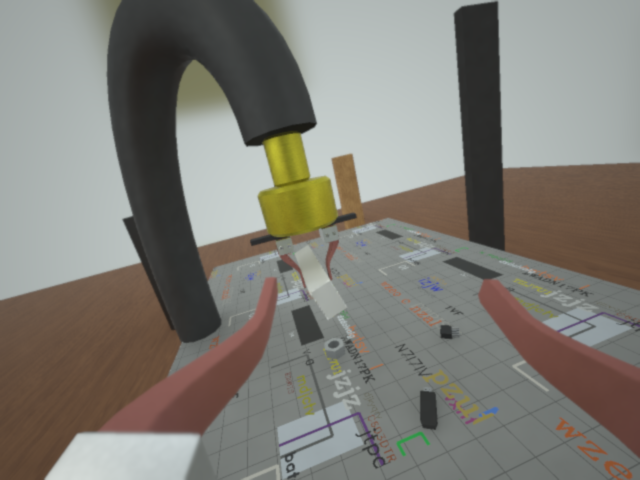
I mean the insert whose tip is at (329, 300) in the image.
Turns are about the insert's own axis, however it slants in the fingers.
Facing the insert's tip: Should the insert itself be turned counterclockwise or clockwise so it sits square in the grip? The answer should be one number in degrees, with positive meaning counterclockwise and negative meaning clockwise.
-18
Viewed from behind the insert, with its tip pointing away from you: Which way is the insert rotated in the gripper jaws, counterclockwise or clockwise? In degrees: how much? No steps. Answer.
18° clockwise
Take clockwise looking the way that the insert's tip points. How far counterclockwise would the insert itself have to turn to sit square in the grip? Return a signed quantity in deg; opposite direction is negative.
+18
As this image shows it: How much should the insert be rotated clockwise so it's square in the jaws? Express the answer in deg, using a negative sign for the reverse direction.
+18
